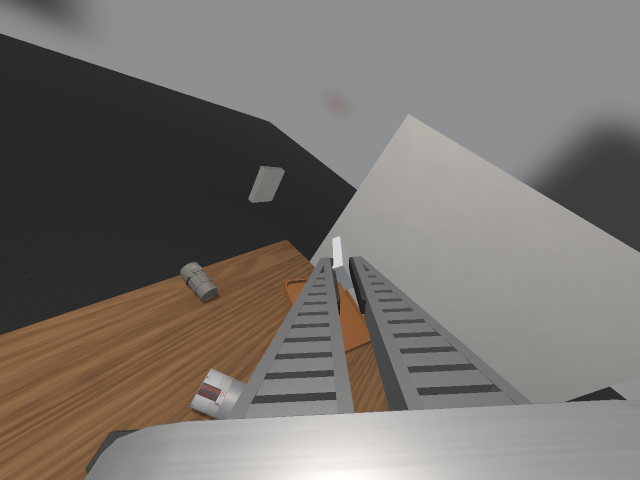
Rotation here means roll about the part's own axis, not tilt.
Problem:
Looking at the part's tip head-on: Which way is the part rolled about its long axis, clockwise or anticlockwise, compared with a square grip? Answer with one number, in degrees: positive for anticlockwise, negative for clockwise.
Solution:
-23
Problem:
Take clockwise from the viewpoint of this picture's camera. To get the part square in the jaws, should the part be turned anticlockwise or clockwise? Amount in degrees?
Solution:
Clockwise, 23°
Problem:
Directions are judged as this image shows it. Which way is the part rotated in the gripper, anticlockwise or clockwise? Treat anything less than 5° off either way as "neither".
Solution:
Anticlockwise
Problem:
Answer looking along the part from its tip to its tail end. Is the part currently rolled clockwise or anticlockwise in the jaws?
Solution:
Clockwise
